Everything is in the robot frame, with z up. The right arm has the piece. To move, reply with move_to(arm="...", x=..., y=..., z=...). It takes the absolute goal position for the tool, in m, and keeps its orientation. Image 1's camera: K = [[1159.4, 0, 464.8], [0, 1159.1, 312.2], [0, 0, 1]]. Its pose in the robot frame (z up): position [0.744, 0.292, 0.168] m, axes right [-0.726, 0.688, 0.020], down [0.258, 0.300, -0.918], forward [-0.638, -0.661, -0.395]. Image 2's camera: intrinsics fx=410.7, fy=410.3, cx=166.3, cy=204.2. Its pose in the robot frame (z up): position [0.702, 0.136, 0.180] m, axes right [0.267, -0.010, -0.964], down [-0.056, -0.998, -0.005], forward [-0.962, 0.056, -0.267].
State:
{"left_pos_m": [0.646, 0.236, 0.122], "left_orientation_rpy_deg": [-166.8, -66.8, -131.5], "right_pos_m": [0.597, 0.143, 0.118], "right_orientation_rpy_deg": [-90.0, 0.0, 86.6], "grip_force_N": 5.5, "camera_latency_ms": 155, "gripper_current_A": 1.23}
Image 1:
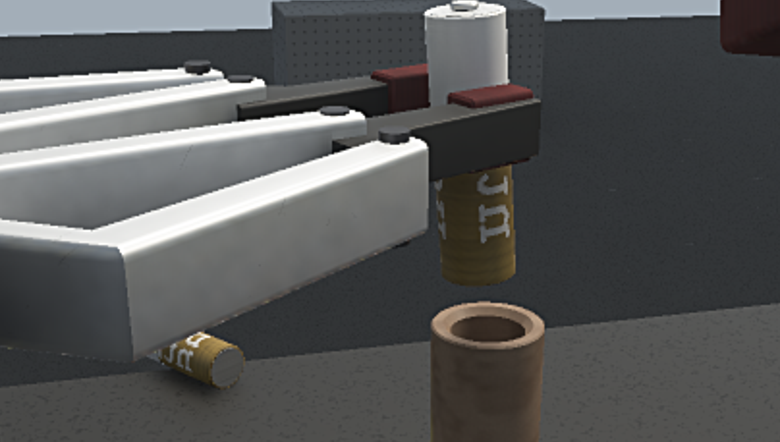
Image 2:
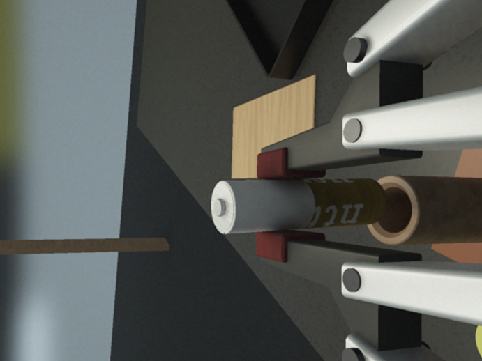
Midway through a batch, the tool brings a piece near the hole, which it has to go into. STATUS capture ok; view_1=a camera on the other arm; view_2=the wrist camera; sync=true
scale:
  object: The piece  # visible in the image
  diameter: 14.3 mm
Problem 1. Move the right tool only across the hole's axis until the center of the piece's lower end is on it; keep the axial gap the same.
move_to(arm="right", x=0.592, y=0.141, z=0.118)
